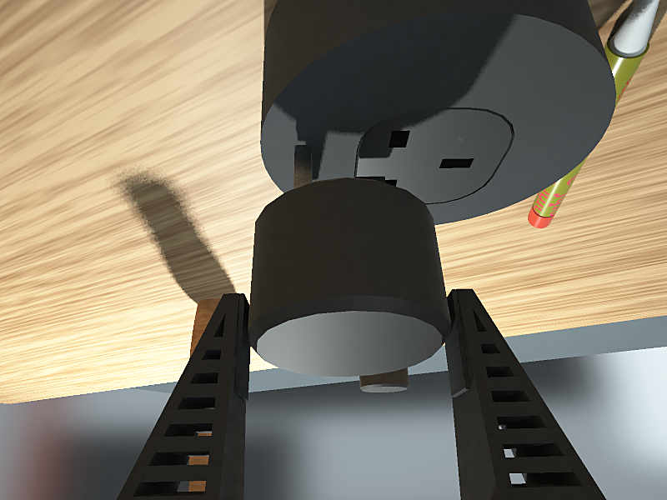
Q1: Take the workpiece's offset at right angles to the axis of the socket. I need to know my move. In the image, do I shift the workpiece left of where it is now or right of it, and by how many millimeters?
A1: Right of it, 23.5 mm

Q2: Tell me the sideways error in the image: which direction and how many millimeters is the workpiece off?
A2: Left, 23.5 mm

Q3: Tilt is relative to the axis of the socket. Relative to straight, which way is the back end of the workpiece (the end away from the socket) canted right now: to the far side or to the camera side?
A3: Camera side

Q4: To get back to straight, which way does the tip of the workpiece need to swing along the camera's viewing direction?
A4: Toward the camera

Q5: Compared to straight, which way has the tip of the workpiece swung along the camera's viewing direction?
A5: Away from the camera
